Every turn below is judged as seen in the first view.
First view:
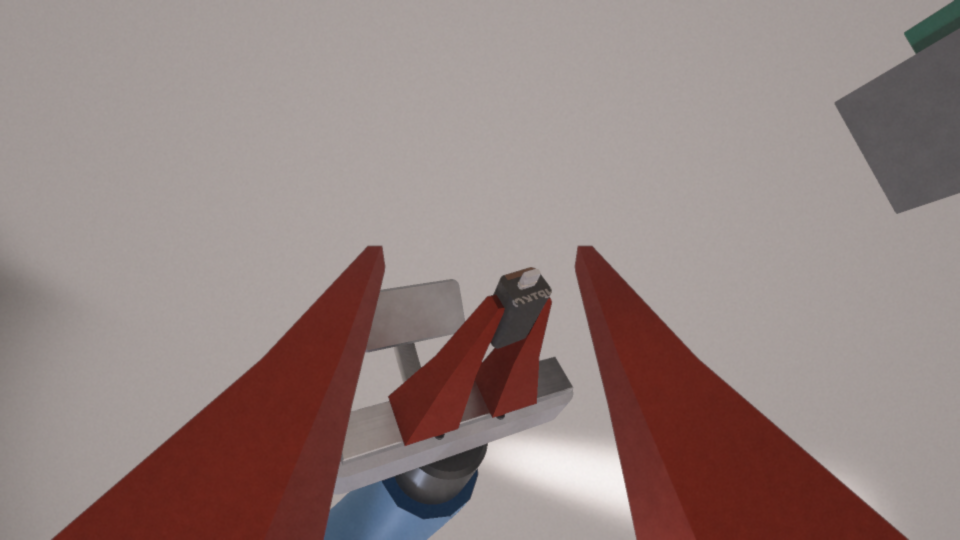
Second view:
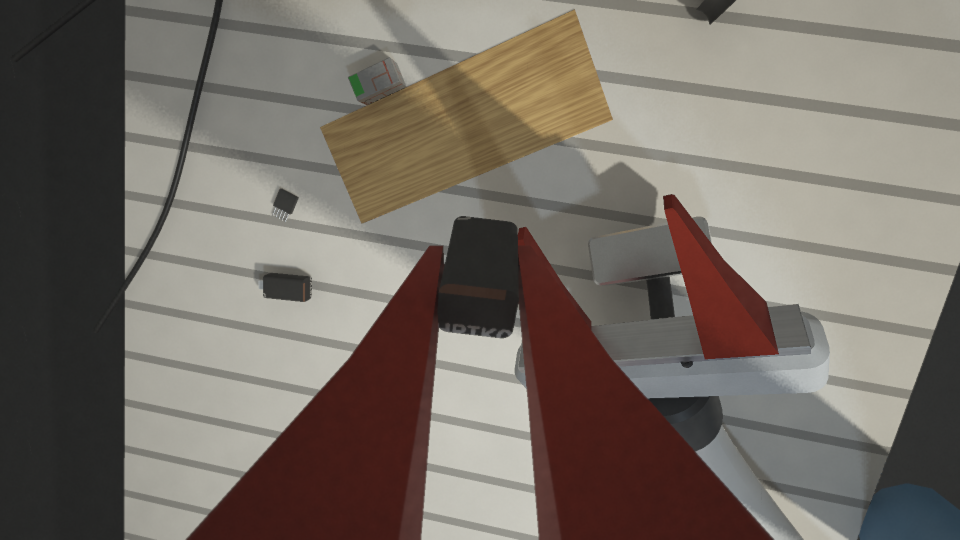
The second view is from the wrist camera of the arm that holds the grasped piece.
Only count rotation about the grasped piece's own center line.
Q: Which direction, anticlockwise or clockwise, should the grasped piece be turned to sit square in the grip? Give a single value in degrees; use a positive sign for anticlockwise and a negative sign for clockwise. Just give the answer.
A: -6
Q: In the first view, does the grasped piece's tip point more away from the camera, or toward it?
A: toward
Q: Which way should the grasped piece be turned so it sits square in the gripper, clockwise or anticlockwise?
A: clockwise
